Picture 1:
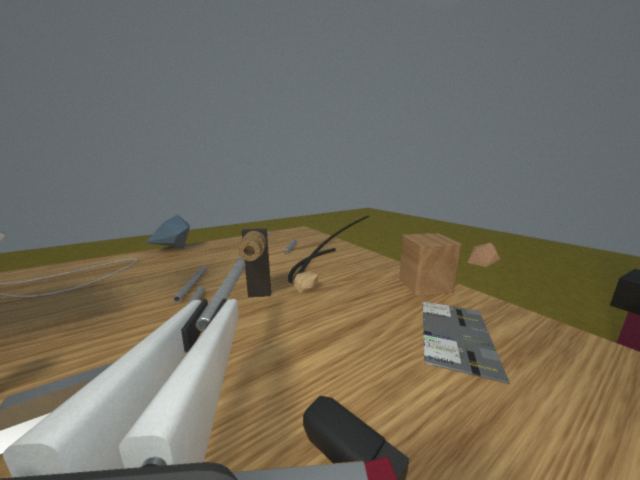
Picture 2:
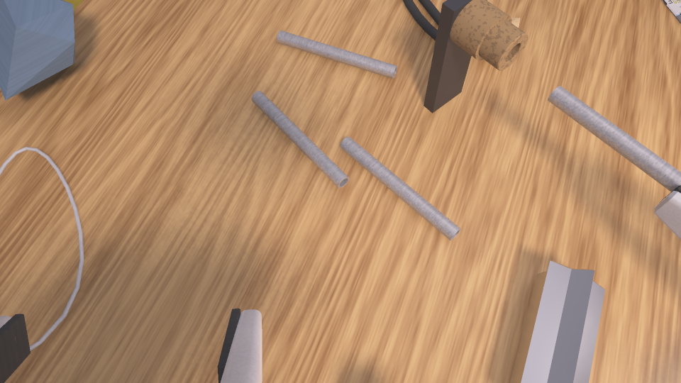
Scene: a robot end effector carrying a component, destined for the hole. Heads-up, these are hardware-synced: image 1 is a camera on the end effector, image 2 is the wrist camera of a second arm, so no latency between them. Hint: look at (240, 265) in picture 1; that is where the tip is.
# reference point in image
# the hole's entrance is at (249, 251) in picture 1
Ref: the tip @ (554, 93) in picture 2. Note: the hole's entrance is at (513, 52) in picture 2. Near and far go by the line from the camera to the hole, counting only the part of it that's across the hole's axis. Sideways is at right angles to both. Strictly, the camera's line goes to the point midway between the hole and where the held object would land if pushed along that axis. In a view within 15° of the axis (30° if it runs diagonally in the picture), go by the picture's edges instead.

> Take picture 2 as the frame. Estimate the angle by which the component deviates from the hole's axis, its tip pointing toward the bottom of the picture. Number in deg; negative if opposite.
0
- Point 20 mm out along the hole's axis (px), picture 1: (244, 258)
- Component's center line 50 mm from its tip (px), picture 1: (221, 295)
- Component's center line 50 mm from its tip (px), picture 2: (653, 166)
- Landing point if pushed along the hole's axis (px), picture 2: (508, 59)
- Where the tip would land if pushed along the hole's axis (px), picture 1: (247, 254)
